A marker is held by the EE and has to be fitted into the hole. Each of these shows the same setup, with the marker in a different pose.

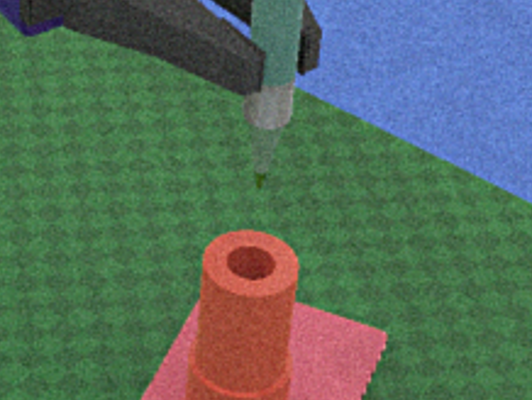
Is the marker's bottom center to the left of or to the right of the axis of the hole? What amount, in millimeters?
0 mm

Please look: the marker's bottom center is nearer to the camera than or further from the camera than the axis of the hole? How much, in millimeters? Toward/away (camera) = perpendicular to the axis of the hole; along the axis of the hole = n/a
0 mm

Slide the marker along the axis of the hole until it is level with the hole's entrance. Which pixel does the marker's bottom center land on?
(250, 262)

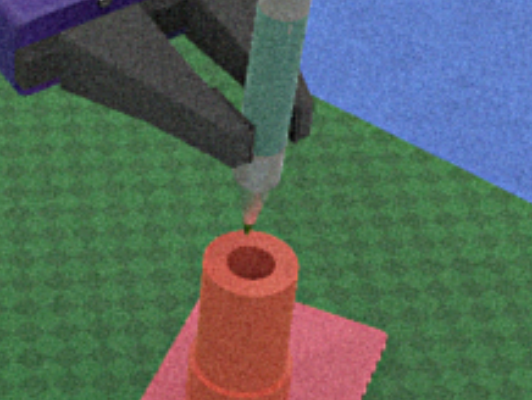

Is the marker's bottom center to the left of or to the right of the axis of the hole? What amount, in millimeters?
2 mm left

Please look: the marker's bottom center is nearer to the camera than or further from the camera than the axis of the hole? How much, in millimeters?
3 mm nearer

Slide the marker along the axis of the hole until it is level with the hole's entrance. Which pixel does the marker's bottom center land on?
(243, 268)

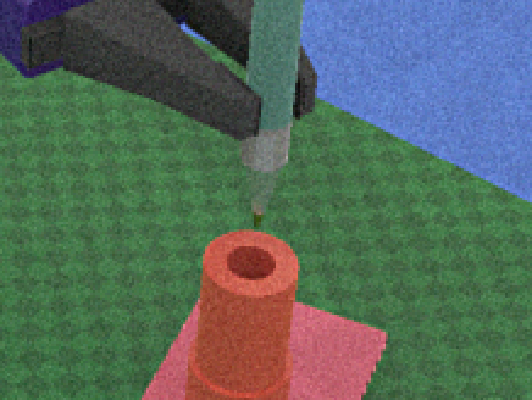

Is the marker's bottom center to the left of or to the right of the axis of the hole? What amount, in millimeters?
1 mm right

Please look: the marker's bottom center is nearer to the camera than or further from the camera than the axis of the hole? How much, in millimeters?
0 mm

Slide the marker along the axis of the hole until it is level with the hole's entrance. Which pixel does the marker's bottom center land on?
(252, 263)

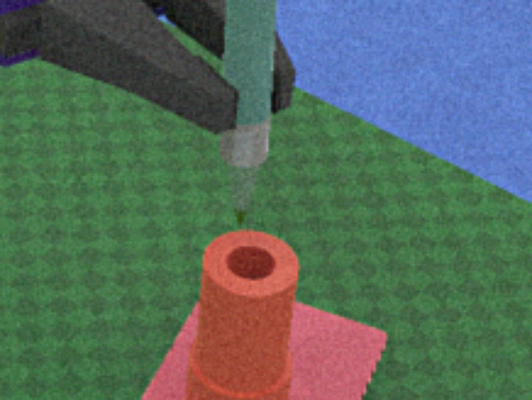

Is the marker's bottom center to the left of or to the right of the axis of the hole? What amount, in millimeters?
4 mm left

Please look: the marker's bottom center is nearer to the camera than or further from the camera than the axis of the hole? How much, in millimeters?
3 mm nearer

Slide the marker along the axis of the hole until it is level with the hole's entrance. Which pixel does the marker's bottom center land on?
(235, 268)

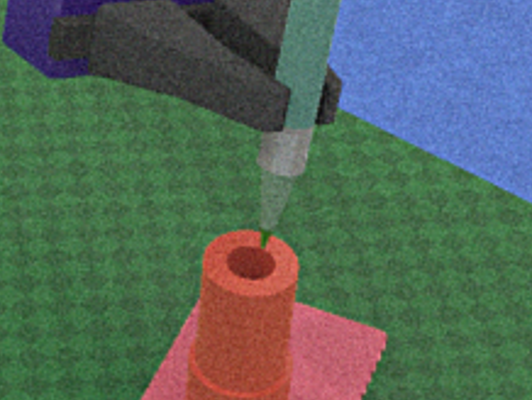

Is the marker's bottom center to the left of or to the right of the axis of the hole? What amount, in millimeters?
3 mm right

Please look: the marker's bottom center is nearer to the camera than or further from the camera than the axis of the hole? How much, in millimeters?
4 mm nearer

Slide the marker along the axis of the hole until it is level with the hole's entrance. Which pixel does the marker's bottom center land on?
(259, 273)
